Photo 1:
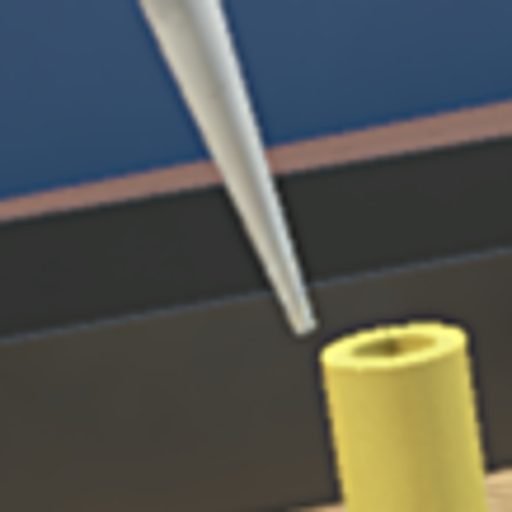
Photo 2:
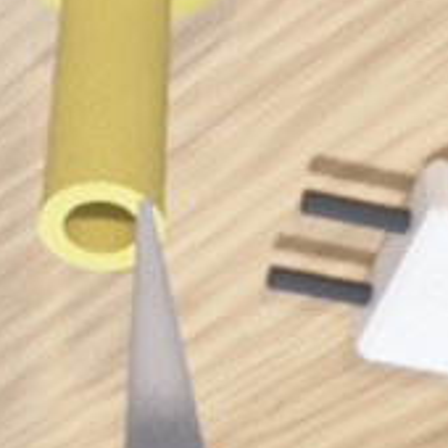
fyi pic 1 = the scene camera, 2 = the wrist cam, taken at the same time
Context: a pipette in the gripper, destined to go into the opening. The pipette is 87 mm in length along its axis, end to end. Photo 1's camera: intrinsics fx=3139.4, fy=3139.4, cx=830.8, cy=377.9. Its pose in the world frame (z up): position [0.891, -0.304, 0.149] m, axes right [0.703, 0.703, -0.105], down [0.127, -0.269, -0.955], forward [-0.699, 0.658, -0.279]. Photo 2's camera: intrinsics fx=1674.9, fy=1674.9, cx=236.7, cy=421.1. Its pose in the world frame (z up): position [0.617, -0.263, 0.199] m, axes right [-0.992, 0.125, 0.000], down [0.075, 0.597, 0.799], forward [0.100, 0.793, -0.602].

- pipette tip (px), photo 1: (305, 329)
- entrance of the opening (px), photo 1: (393, 346)
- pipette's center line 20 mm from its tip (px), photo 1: (232, 137)
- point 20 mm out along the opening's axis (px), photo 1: (363, 145)
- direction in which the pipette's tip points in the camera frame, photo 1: [0.30, 0.90, 0.31]
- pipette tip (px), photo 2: (144, 203)
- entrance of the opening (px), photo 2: (101, 227)
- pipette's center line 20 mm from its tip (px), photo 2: (154, 323)
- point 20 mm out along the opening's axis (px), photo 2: (92, 369)
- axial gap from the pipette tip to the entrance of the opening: 2.6 mm
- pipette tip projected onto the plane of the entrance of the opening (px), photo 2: (145, 185)
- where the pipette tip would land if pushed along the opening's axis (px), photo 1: (309, 355)
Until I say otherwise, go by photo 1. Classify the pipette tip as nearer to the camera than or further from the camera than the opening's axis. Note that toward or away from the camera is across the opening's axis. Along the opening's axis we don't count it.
further
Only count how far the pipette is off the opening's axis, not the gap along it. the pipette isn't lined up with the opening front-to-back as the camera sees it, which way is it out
back, away from the camera
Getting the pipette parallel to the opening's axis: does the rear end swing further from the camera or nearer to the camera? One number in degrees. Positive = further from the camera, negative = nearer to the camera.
0.2
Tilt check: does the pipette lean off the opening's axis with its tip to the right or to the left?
right
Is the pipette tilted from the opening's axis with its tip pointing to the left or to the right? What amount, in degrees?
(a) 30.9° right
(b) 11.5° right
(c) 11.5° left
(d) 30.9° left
b
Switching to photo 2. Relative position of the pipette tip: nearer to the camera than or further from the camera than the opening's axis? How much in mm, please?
nearer, 6.9 mm
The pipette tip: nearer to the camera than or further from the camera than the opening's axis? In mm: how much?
nearer, 6.9 mm
